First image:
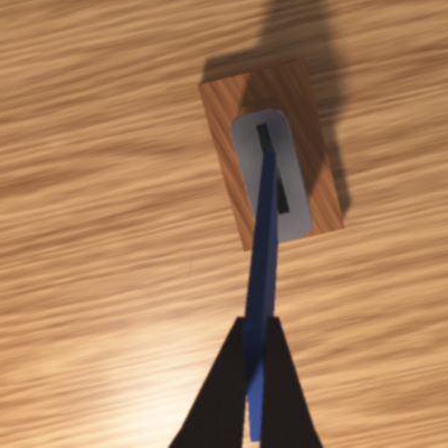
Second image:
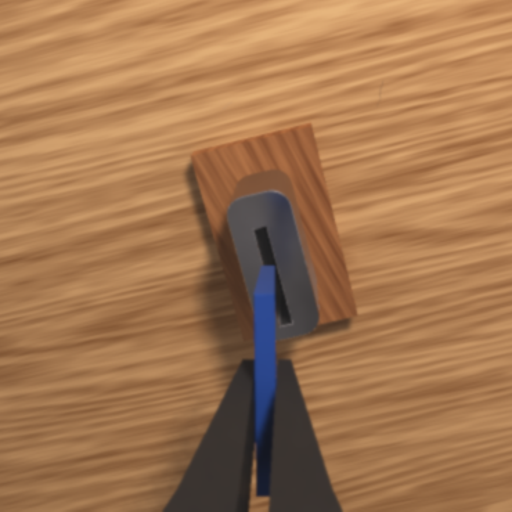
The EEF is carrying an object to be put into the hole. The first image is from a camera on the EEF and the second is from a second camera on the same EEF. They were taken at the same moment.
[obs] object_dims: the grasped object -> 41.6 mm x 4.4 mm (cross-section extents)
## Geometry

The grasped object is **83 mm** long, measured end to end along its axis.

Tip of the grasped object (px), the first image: (271, 200)
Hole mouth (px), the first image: (272, 169)
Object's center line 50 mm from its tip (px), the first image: (263, 296)
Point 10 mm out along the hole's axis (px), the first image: (272, 175)
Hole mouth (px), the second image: (273, 277)
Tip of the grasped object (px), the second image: (268, 328)
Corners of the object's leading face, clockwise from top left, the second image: (261, 265), (274, 265), (276, 391), (262, 392)
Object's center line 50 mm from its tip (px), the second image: (267, 360)
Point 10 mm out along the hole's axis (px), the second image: (272, 287)
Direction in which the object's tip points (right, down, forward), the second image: [-0.03, 0.06, 1.00]
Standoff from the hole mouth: 45.4 mm
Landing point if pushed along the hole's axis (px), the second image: (273, 276)
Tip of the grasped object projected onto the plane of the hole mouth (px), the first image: (273, 170)
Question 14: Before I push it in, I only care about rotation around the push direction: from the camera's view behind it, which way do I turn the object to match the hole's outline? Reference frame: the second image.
Counterclockwise
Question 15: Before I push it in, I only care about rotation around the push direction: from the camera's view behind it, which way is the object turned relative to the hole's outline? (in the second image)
Clockwise
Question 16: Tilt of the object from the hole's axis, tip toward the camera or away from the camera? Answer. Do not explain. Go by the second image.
Away
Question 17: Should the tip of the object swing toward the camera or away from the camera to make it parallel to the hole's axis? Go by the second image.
Toward
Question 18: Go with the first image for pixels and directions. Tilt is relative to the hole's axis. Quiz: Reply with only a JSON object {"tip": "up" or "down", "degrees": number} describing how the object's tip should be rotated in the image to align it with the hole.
{"tip": "down", "degrees": 17}
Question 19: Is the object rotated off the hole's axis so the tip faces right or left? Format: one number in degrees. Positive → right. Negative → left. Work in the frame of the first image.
2
